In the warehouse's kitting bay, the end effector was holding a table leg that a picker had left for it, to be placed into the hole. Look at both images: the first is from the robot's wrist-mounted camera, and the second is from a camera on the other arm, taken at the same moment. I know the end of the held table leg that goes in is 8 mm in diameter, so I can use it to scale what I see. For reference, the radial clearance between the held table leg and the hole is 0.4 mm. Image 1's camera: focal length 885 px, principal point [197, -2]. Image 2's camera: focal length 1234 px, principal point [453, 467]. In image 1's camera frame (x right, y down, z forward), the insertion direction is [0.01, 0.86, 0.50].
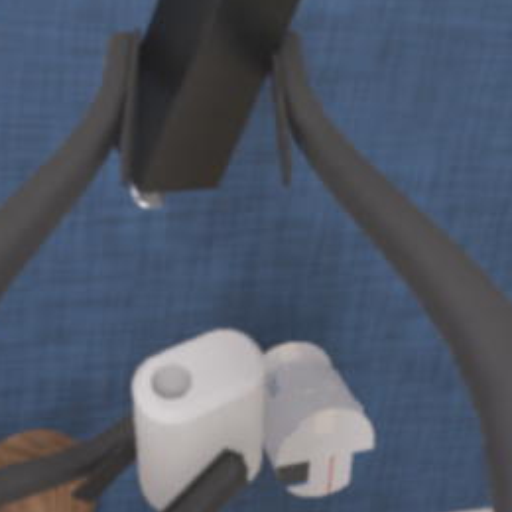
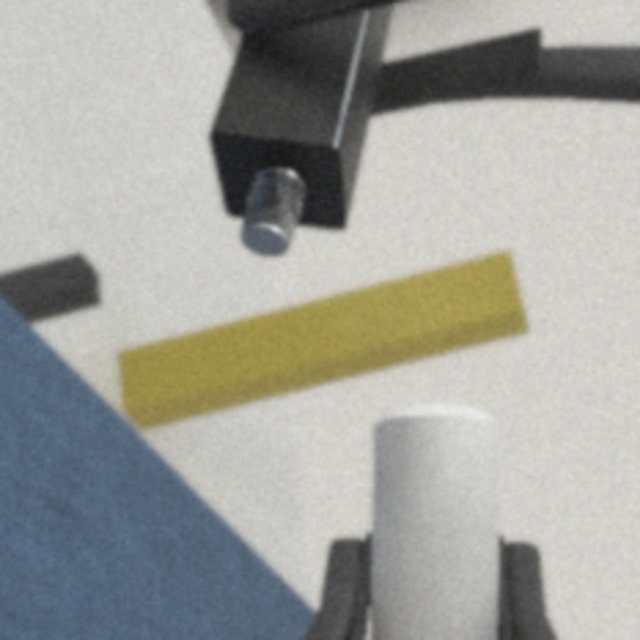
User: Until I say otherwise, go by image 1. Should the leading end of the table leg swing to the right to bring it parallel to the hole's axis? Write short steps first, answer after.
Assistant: Leading end at [147, 195]
30 mm back along its center line: [190, 91]
If it were straight, that would be at [141, 86]
The difference has a component of 48.4 px to the right
At about 4.87 px/mm, that's 48.4 / 4.87 = 9.9 mm
Its rear end leans asin(9.9 / 30) = 19° that way, so its leading end points to the left
Answer: Yes
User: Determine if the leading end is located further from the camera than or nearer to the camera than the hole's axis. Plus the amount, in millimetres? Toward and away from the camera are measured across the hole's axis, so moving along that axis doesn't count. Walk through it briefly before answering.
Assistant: Image 1: leading end at [147, 195], hole at [171, 381]
Image 2: leading end at [264, 242], hole at [436, 415]
Let g be the gap along the axis, d the offset away from image 1's camera, and s the offset to the right in image 1
s ≈ -3.1 mm
In image 1 it looks 38.1 mm out along the axis: 0.59 g + 0.81 d + 0.01 s = 38.1
In image 2 it looks 25.8 mm out along the axis: 0.98 g - 0.08 d - 0.2 s = 25.8
Solving: g = 27.9 mm, d = 26.8 mm
Answer: 26.8 mm further
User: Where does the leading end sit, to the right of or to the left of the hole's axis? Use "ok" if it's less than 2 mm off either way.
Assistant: Left
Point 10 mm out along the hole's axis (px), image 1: [169, 350]
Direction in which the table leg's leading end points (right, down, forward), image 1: [-0.32, 0.82, 0.47]
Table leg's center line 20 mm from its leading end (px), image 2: [291, 143]
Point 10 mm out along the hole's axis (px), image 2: [437, 346]
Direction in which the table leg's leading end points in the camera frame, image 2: [-0.14, 0.87, -0.46]
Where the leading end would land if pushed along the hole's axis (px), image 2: [258, 423]
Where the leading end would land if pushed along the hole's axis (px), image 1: [152, 283]
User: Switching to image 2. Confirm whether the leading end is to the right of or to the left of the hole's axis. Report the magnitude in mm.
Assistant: 25.6 mm left
